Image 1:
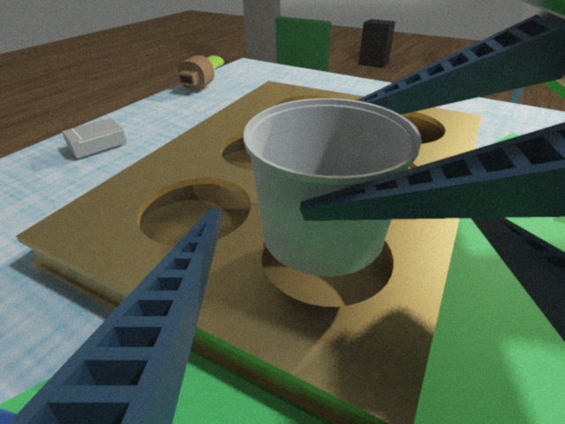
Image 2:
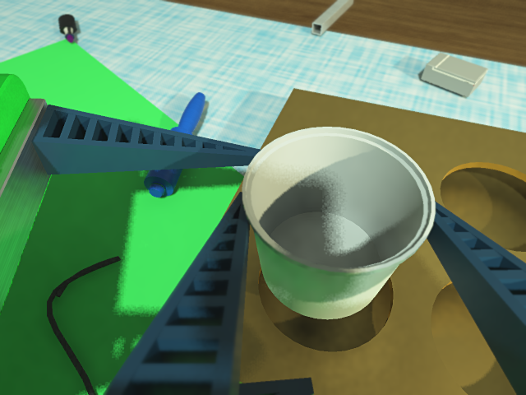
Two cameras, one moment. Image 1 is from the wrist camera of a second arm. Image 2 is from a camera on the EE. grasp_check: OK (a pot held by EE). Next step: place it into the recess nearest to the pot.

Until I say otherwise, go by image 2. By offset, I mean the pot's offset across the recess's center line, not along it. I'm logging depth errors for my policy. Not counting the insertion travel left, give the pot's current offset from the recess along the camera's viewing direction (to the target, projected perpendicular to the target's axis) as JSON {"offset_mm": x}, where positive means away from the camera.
{"offset_mm": 1.4}

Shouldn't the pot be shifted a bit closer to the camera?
Yes

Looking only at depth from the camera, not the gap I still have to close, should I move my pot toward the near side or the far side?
Toward the near side.

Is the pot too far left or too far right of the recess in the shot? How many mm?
Left, 3.4 mm

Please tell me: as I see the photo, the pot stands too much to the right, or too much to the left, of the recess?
Too much to the left
